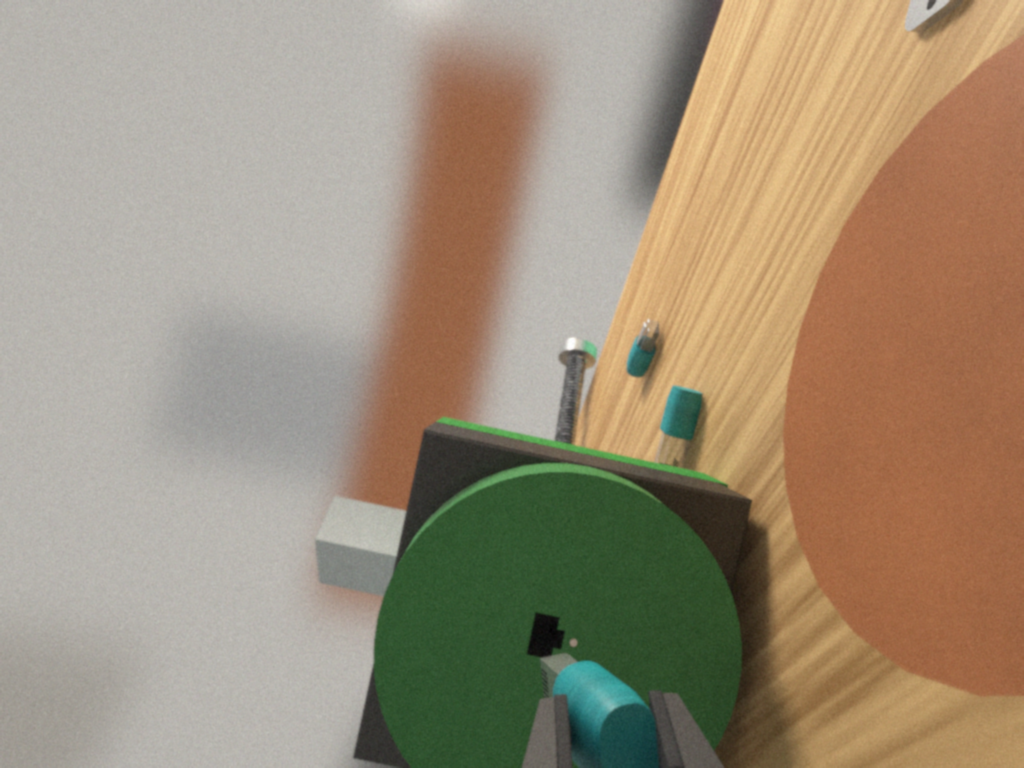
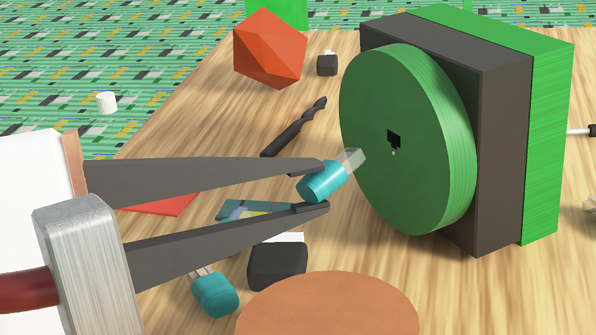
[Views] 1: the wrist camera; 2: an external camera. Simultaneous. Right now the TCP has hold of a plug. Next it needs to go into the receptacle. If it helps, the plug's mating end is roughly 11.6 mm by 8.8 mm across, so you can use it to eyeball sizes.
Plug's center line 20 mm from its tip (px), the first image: [592, 715]
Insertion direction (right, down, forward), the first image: [-0.01, -0.01, 1.00]

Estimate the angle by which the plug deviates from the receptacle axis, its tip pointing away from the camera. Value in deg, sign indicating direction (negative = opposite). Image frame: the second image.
3

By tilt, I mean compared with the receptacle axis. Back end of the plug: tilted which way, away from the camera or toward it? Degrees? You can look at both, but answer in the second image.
Toward the camera, 3°
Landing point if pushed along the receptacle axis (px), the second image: [393, 140]
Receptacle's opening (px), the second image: [393, 138]
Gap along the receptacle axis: 22.5 mm
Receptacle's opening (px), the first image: [543, 635]
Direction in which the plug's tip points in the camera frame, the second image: [0.71, -0.57, 0.41]
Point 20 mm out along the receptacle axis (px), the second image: [361, 149]
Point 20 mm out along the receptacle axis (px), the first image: [548, 672]

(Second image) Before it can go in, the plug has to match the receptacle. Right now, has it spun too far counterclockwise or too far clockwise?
counterclockwise

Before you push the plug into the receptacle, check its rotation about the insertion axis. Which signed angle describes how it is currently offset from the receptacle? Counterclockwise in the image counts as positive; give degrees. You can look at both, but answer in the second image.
+17°
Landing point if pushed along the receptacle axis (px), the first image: [548, 638]
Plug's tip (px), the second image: [356, 152]

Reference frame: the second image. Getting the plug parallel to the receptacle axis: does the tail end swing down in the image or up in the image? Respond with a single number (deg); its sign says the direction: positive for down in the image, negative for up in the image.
-19

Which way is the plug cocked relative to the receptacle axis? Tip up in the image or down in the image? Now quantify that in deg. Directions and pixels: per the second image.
19° up
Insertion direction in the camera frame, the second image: [0.87, -0.28, 0.39]

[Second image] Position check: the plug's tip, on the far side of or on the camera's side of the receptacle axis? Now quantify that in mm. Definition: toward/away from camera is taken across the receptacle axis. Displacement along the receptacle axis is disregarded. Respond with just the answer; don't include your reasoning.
1.1 mm to the far side

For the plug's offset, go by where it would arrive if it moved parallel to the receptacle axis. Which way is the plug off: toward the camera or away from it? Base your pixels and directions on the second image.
Away from the camera, 1.1 mm.
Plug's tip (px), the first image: [555, 681]

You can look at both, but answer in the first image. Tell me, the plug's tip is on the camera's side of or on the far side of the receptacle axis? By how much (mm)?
0.9 mm to the far side
